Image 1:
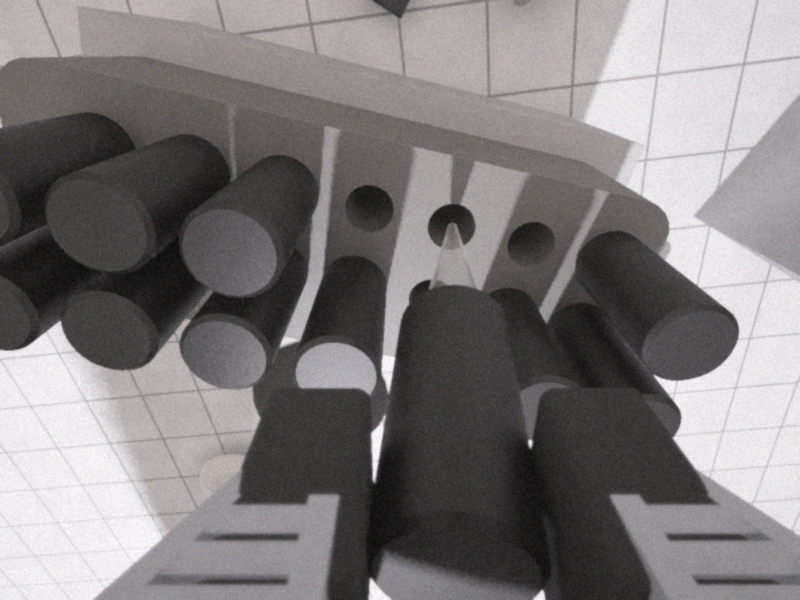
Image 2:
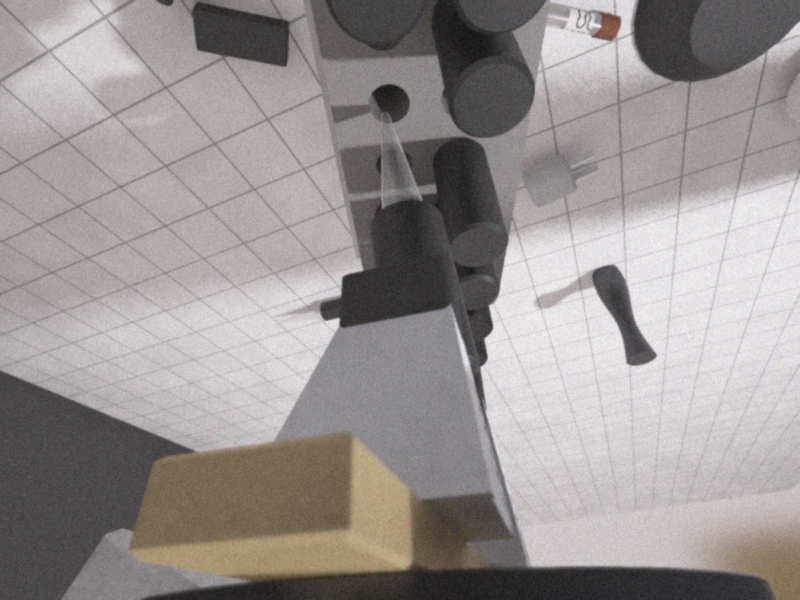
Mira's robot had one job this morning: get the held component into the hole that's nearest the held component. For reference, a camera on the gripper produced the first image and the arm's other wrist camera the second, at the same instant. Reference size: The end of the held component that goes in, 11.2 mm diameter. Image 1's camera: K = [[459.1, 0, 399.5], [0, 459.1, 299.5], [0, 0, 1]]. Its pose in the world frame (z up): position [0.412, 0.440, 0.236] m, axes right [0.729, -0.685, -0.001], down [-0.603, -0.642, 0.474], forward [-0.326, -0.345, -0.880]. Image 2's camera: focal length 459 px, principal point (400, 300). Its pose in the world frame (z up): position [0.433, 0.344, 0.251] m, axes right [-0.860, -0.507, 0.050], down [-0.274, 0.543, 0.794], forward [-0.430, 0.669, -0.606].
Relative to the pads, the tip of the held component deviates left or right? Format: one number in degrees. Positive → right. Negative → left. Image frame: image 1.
5
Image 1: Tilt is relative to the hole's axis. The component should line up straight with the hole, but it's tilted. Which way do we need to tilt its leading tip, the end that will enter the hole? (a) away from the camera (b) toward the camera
a
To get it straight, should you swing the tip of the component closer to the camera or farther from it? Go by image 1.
farther
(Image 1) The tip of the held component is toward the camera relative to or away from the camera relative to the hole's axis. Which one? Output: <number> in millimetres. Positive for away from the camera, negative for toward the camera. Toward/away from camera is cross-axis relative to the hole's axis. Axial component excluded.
-1.6
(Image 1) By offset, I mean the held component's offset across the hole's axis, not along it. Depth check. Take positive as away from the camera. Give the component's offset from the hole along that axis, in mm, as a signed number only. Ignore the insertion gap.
-1.6
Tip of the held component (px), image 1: (452, 227)
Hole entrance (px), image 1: (451, 227)
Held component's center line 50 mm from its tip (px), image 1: (453, 360)
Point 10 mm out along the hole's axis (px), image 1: (455, 241)
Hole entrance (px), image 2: (389, 104)
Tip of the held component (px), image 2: (384, 115)
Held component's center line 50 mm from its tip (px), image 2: (411, 251)
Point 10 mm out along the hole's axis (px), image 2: (390, 124)
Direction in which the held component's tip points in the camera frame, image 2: [-0.14, -0.83, 0.54]
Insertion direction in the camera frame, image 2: [-0.05, -0.79, 0.61]
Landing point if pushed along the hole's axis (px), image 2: (384, 107)
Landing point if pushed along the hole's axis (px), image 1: (450, 221)
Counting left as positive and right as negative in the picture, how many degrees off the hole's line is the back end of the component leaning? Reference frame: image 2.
-5°
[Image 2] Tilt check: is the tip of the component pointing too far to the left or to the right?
left
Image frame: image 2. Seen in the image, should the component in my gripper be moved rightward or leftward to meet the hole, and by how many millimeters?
Rightward, 1.4 mm
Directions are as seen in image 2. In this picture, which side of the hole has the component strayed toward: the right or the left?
It has strayed toward the left.
